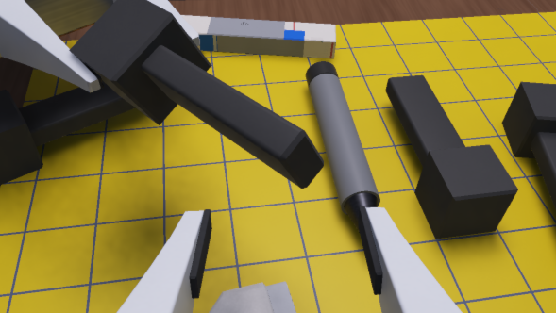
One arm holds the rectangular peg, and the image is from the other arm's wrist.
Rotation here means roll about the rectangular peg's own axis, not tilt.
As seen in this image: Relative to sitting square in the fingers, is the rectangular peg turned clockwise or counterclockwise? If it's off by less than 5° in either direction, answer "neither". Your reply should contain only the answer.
Counterclockwise

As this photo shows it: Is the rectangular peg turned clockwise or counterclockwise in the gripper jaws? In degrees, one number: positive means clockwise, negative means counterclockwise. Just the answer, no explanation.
-26

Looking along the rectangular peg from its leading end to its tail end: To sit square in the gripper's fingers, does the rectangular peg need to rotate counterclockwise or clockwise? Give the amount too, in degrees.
Clockwise, 26°
